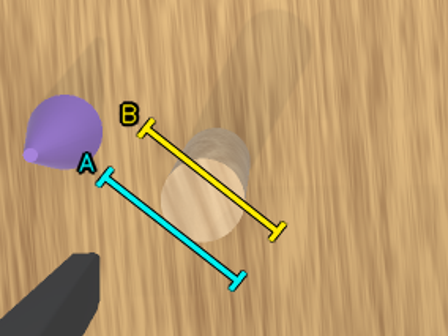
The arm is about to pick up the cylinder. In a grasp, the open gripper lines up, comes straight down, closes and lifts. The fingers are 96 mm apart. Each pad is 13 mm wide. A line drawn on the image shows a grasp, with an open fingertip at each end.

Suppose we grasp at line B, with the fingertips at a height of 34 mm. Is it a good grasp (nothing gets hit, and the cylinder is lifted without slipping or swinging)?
Yes.
